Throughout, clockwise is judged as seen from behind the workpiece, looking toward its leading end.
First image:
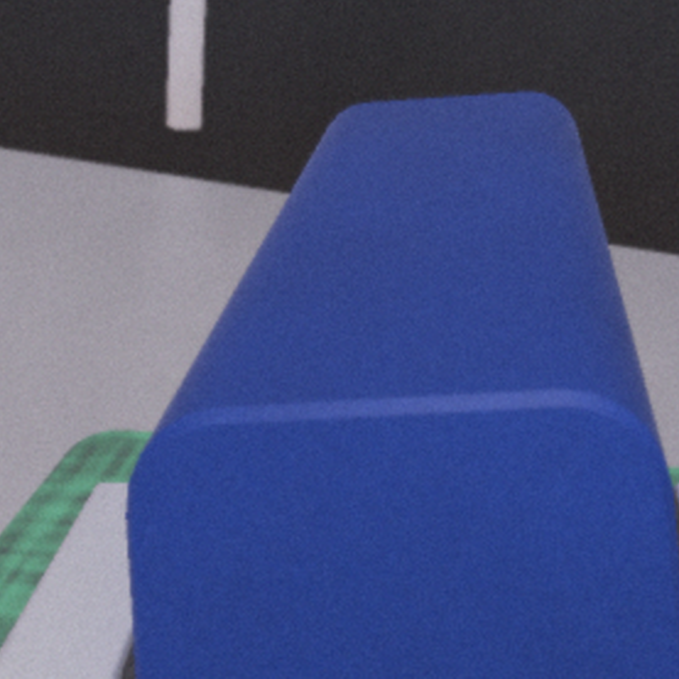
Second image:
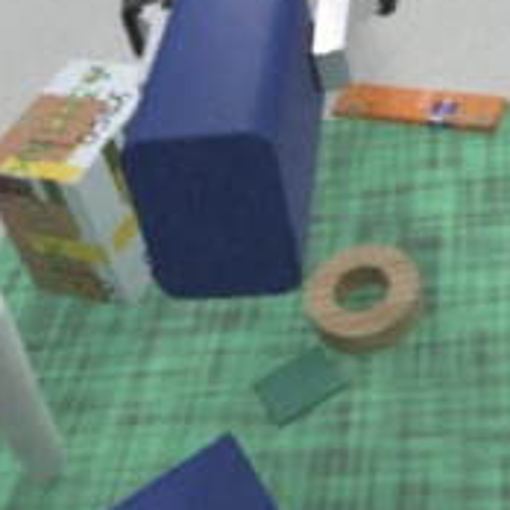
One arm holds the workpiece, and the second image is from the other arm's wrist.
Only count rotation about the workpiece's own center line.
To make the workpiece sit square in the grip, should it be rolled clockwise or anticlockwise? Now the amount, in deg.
5° clockwise
